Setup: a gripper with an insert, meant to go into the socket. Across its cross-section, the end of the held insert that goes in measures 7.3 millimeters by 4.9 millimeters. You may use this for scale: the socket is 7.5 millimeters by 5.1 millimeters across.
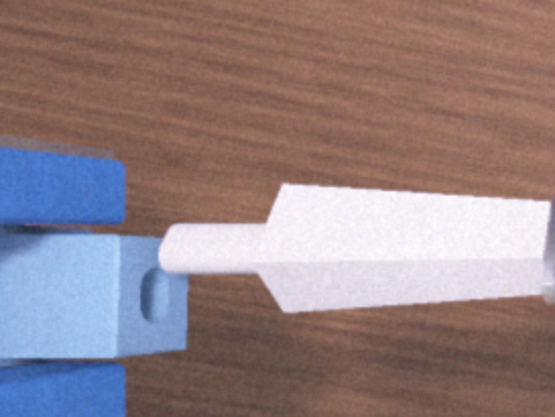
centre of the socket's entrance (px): (154, 295)
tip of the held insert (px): (172, 248)
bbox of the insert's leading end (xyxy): [158, 224, 186, 273]
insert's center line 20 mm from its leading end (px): (327, 248)
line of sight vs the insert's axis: 60°
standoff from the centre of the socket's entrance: 2.3 mm
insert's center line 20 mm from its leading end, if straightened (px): (318, 248)
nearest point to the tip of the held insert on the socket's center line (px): (171, 295)
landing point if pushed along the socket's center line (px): (156, 248)

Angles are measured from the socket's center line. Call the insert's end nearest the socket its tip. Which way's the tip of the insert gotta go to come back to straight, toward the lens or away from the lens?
Away

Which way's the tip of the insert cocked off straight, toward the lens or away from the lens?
Toward

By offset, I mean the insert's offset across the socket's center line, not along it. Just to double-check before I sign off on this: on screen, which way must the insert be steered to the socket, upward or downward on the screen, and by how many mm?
Downward, 6.3 mm

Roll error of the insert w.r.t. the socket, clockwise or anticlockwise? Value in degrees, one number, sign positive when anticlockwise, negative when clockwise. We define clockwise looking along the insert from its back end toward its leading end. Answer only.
-37

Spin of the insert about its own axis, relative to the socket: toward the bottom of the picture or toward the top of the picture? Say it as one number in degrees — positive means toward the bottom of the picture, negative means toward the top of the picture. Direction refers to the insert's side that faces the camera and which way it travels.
-37
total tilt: 7°
